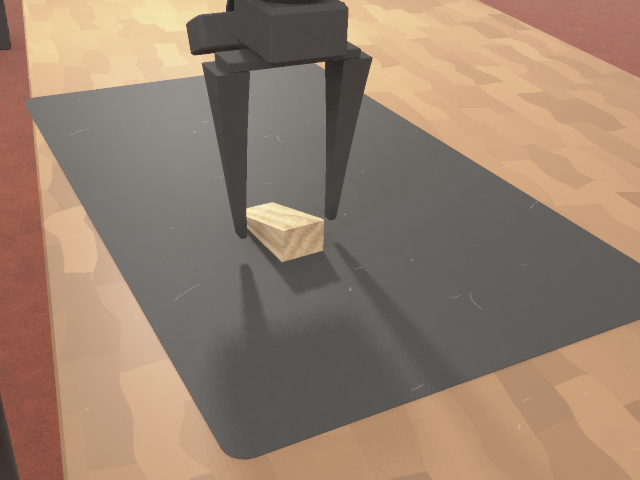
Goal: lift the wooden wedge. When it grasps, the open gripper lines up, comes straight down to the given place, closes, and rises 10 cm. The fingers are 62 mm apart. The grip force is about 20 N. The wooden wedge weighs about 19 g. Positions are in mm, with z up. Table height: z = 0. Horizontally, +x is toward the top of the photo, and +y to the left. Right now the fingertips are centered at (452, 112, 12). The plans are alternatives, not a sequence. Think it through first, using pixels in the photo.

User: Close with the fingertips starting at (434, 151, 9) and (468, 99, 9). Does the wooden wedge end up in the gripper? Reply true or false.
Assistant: Open fingertips: (227, 242) and (305, 220)
Their height above the table: 9 mm
Way in: clear.
The fingers overlap it by 9 mm from their tips.
Width at the pads: 31 mm
Once gripped, the pads press on it head-on.
Weight: about 19 g
Center of mass: (283, 228), 1 mm horizontally from the middle of where it's gripped
The pads can hold that.
Answer: true

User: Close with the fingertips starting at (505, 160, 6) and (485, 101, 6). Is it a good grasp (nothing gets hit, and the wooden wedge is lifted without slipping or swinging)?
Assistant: Open fingertips: (225, 196) and (303, 211)
Their height above the table: 6 mm
Way in: clear.
The fingers overlap it by 3 mm from their tips.
They only catch its edge, so the first finger pushes it aside.
Answer: No

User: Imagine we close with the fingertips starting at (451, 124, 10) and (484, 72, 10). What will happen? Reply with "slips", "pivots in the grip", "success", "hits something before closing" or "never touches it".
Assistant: Open fingertips: (268, 229) and (342, 208)
Their height above the table: 10 mm
Way in: a finger hits the wooden wedge at (265, 224).
Answer: hits something before closing

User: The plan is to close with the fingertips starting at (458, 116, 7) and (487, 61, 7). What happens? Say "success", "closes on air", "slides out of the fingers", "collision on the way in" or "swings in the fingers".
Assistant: Open fingertips: (281, 228) and (358, 210)
Their height above the table: 7 mm
Way in: a finger hits the wooden wedge at (283, 218).
Answer: collision on the way in

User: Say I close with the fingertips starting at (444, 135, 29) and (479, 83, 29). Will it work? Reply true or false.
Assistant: Open fingertips: (252, 209) and (328, 188)
Their height above the table: 29 mm
Way in: clear.
Between the pads: nothing. They close 12 mm short of it.
Answer: false
